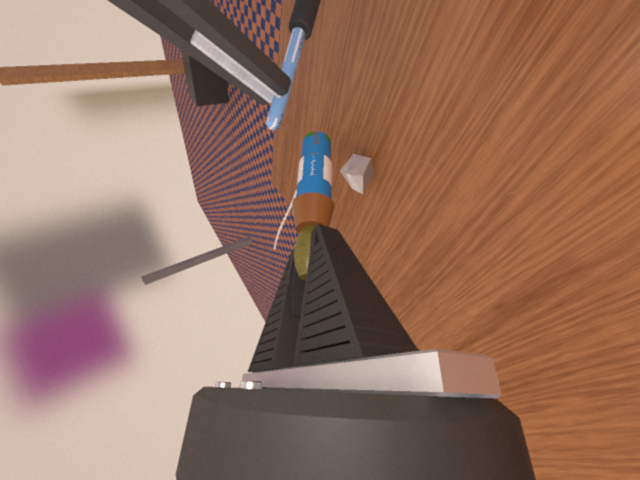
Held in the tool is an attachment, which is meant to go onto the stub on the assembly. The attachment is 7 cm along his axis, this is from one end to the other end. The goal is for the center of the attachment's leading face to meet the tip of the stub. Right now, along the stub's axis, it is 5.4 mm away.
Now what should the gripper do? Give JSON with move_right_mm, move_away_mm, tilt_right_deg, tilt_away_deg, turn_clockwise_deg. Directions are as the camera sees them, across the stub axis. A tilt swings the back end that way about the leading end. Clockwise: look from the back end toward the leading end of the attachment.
{"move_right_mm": -23.1, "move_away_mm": 12.8, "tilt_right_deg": -6, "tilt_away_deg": 25, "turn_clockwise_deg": 0}
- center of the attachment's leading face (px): x=316, y=142
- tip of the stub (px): x=272, y=128
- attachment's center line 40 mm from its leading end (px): x=313, y=209
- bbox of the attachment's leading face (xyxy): [302, 130, 330, 152]
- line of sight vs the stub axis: 65 degrees
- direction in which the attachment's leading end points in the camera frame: [0.03, -0.88, 0.48]
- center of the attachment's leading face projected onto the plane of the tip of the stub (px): x=319, y=132
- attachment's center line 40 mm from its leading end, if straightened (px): x=296, y=220
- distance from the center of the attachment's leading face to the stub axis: 26 mm
